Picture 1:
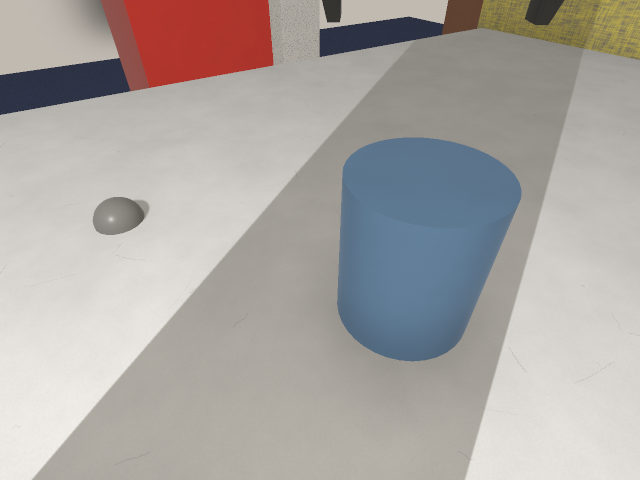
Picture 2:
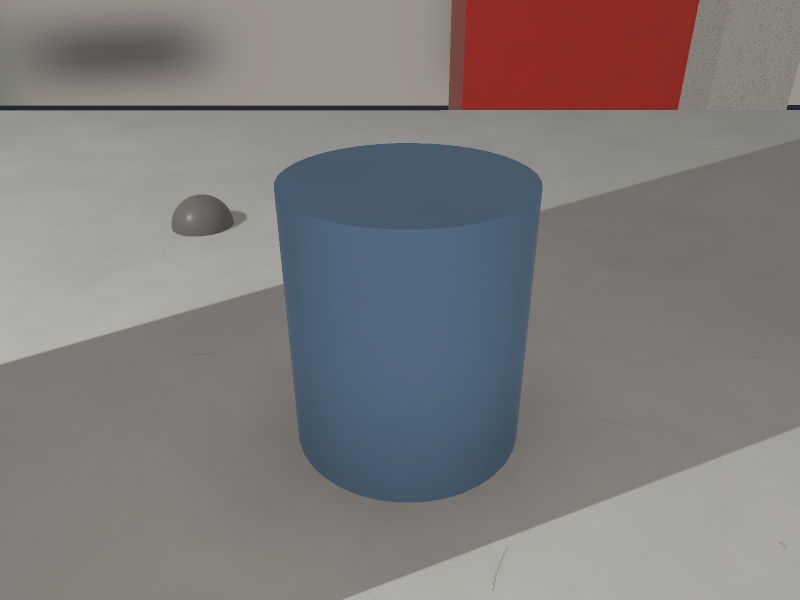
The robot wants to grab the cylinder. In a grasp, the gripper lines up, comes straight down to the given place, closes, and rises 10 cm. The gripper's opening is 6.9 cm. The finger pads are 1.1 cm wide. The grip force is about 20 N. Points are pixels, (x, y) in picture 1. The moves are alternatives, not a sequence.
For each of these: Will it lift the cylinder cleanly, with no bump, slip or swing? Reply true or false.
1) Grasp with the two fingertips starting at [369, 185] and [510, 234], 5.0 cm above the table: true
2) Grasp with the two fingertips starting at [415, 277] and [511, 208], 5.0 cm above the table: false
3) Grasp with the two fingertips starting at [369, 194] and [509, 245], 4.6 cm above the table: true
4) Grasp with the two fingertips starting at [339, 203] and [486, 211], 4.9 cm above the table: true
